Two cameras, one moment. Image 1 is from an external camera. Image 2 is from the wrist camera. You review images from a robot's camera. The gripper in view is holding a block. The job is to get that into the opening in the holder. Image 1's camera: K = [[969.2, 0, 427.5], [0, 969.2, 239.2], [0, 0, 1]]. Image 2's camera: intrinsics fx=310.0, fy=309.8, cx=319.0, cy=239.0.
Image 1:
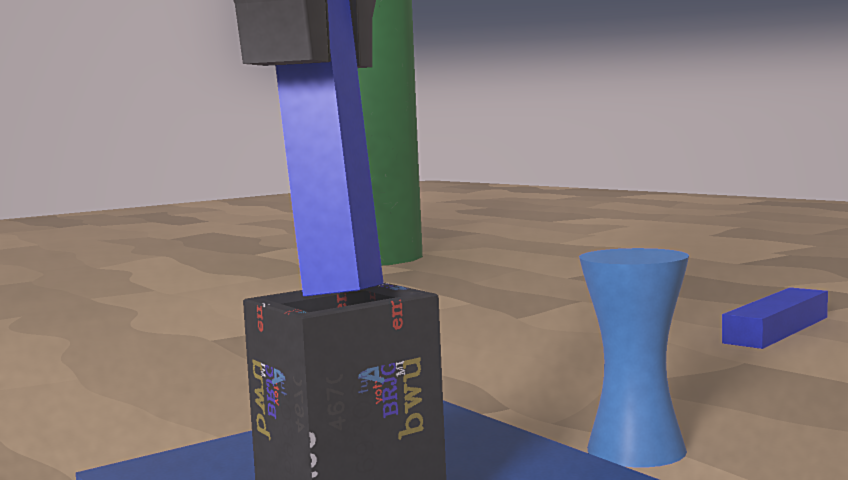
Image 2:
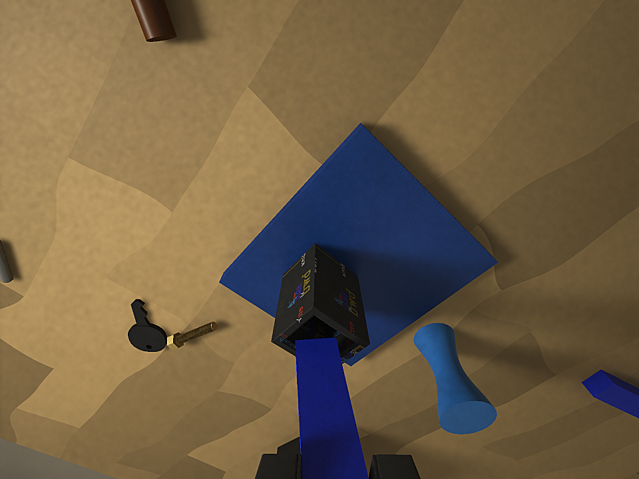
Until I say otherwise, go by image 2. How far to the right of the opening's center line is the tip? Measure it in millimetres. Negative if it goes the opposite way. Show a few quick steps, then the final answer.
Tip at (315, 350), opening at (320, 343)
Gap along the axis ≈ 1.7 mm
Pushed straight in, it lands at (315, 346)
Its miss has a component of 5.0 px to the left
Scale that way ≈ 2.35 px/mm
Offset = 5.0 / 2.35 = 2.1 mm
Final answer: -2.1

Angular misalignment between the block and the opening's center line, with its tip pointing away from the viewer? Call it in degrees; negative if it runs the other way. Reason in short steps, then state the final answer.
Tip at (315, 350)
30 mm back along its center line: (324, 414)
If it were straight, that would be at (314, 421)
The difference has a component of 5.7 px toward the viewer
At about 1.77 px/mm, that's 5.7 / 1.77 = 3.2 mm
Its back end leans asin(3.2 / 30) = 6° that way, so its tip points away from the viewer
Final answer: 6

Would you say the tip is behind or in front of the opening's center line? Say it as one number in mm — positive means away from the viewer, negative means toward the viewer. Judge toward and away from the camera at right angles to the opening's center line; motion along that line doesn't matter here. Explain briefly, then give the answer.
Image 2: tip at (315, 350), opening at (320, 343)
Image 1: tip at (344, 290), opening at (339, 296)
Let g be the gap along the axis, d the offset away from image 2's camera, and s the offset to the right in image 2
s ≈ -2.1 mm
In image 2 it looks 2.5 mm out along the axis: 0.74 g + 0.67 d + 0.01 s = 2.5
In image 1 it looks 1.2 mm out along the axis: 0.98 g - 0.06 d + 0.17 s = 1.2
Solving: g = 1.7 mm, d = 1.9 mm
Final answer: 1.9

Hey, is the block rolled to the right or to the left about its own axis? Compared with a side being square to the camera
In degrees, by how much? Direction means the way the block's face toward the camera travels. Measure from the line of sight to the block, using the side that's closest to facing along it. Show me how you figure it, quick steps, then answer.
Across its tip, its midline runs from (295, 351) to (335, 348)
Square to the camera, that would run from (295, 353) to (335, 346)
So it's rolled about 6° to the right
Final answer: right, 6 degrees

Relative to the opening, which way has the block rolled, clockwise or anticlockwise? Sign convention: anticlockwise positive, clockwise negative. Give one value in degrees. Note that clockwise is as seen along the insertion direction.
42

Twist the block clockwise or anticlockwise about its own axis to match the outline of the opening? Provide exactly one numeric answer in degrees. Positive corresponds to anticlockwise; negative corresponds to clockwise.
-42

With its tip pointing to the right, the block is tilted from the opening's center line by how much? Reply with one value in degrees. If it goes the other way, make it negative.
-6

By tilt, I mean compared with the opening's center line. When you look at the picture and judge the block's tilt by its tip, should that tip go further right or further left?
The tip should go further right.
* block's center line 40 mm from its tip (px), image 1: (321, 100)
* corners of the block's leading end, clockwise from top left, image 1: (303, 296), (331, 290), (383, 284), (359, 290)
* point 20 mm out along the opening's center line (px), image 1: (334, 202)
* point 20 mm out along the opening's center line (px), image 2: (320, 386)
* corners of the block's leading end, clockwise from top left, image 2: (295, 340), (335, 337), (335, 359), (295, 362)
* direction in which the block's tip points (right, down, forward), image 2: [-0.11, -0.39, 0.91]
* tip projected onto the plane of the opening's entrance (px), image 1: (345, 298)

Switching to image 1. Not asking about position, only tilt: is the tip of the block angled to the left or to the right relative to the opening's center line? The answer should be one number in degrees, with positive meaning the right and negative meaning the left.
4

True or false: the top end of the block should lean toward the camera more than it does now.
True

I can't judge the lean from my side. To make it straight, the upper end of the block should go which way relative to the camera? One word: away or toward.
toward
